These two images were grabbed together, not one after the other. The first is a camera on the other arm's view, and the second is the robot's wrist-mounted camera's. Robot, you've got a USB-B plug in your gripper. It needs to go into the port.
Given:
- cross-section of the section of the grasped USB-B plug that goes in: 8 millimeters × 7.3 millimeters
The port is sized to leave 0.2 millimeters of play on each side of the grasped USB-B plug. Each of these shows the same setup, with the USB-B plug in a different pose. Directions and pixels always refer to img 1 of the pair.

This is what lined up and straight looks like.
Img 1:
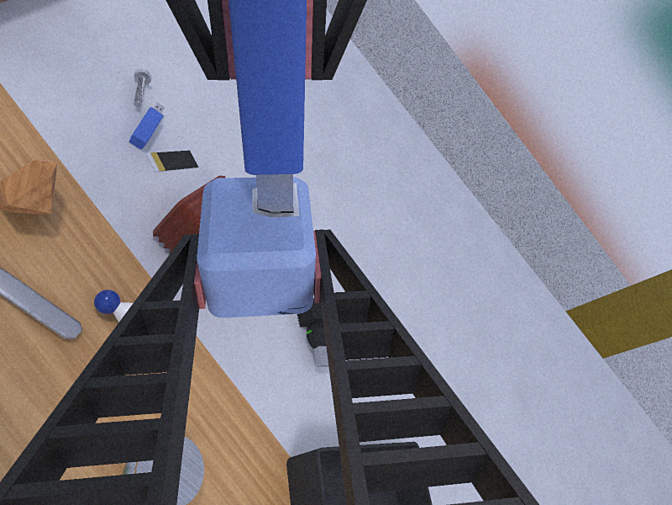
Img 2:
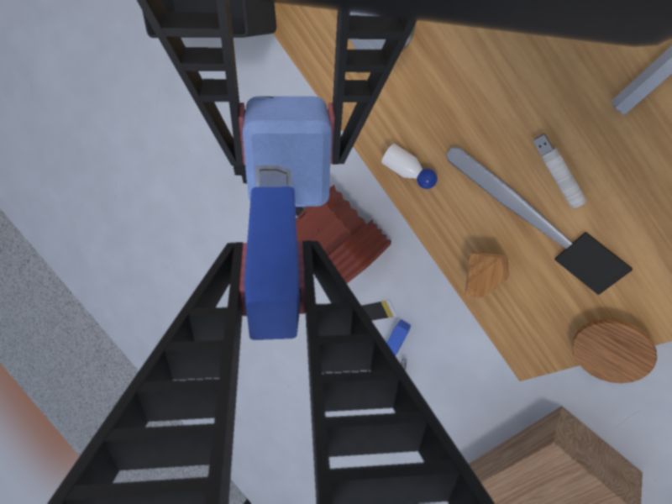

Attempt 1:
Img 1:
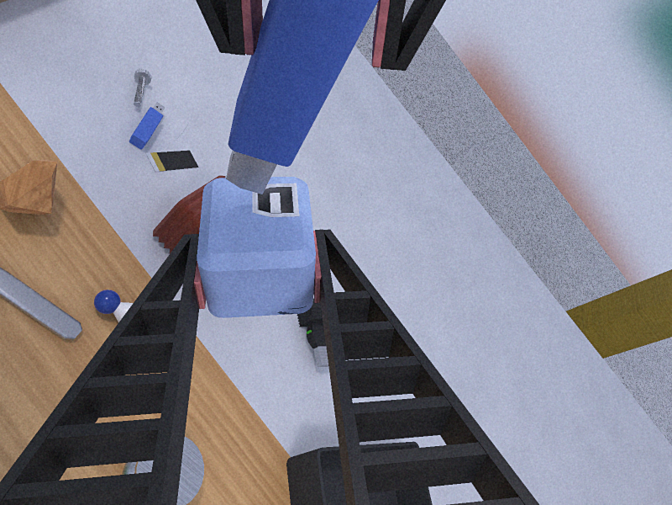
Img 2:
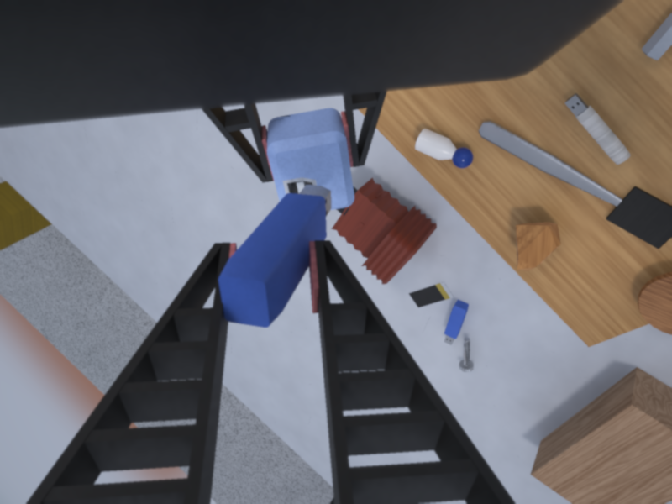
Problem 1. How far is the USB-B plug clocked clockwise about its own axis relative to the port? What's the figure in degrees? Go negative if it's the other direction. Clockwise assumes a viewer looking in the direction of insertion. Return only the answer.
6

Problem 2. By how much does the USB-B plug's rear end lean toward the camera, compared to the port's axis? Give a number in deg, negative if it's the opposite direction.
13

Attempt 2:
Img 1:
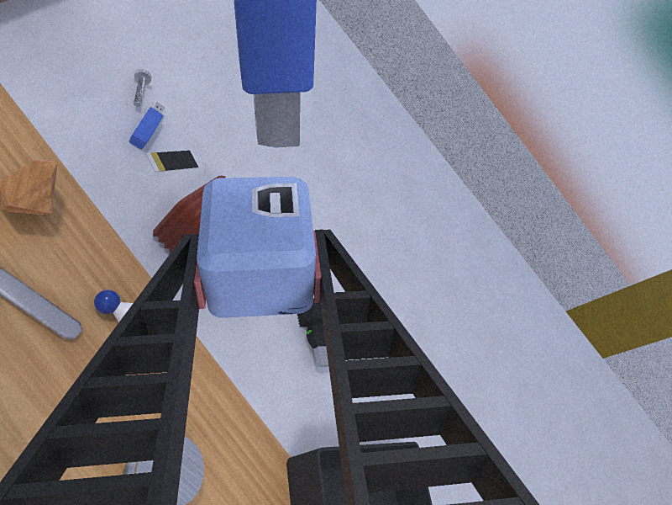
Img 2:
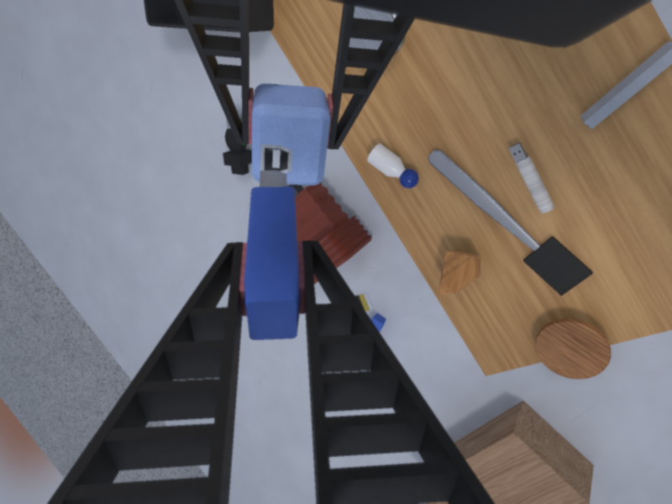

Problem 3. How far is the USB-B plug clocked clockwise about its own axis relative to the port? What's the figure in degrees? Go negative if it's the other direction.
-4

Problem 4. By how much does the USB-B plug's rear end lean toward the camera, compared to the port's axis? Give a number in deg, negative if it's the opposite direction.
0

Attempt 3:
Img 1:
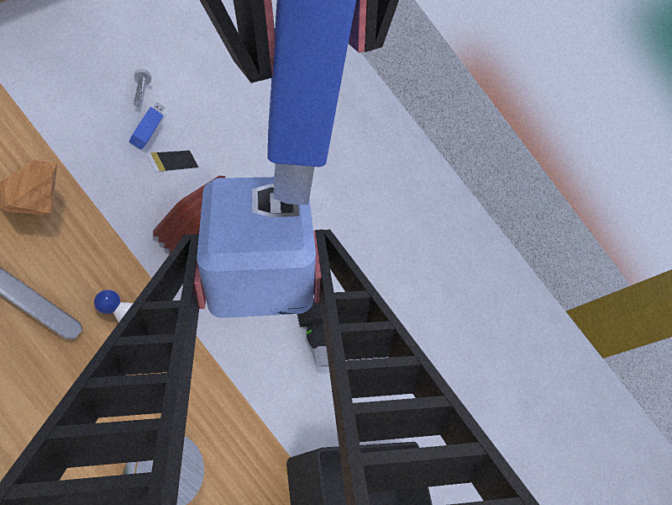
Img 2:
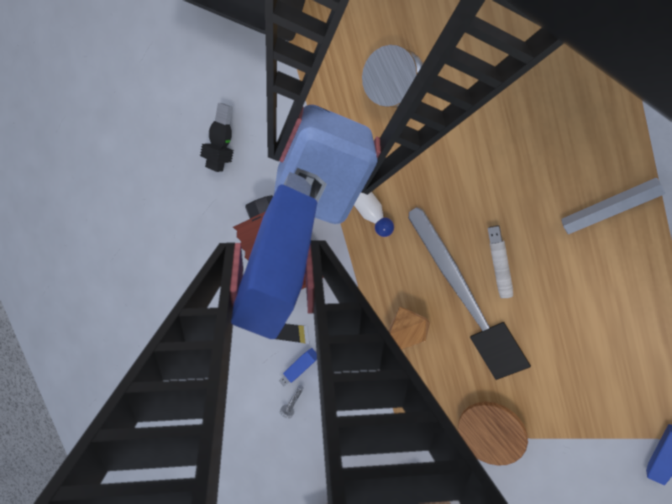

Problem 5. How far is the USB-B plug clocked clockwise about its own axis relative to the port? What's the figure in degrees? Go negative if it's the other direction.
2

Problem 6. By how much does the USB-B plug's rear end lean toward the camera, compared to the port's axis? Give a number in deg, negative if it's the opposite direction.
0

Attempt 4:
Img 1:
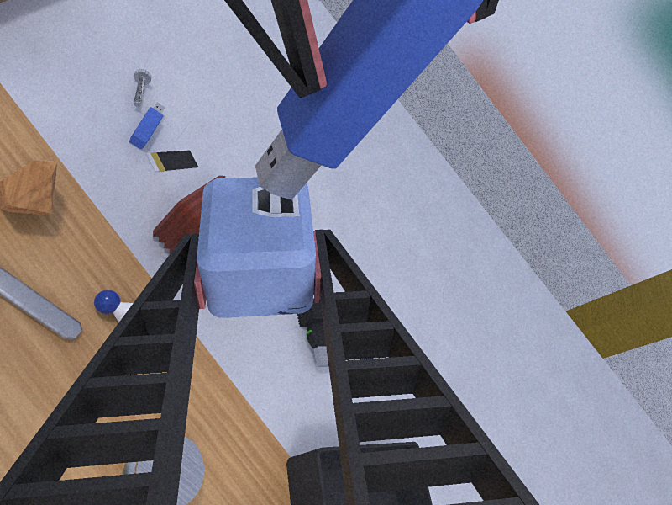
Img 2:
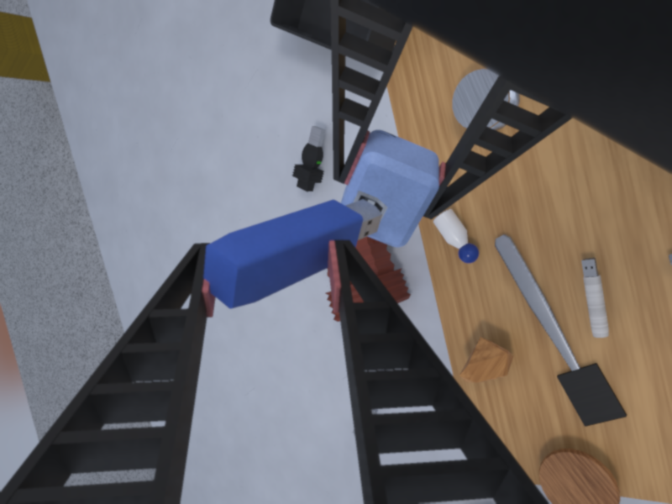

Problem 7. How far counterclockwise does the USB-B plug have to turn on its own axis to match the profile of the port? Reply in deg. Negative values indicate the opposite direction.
-10

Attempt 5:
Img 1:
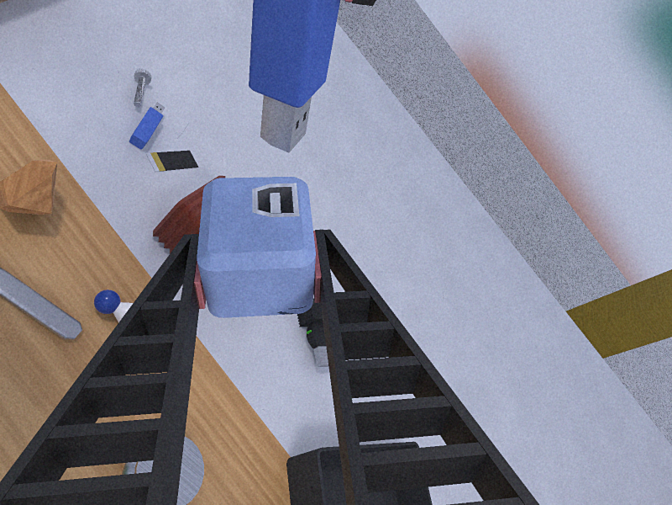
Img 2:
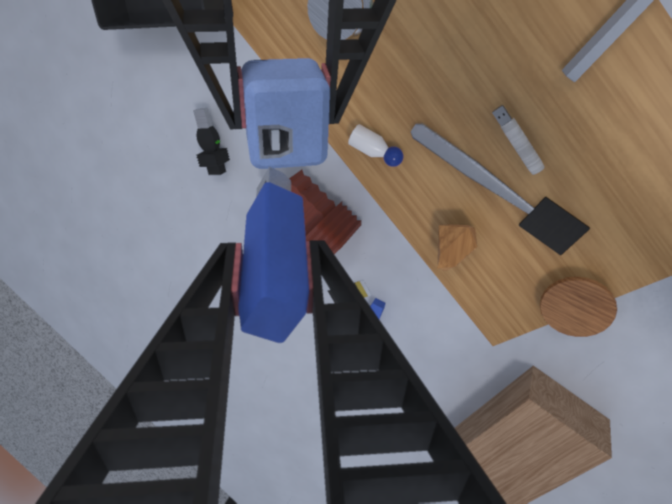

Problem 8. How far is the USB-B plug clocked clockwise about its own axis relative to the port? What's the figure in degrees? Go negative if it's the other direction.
29

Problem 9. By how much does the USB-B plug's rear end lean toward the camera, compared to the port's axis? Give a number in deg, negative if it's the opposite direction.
0
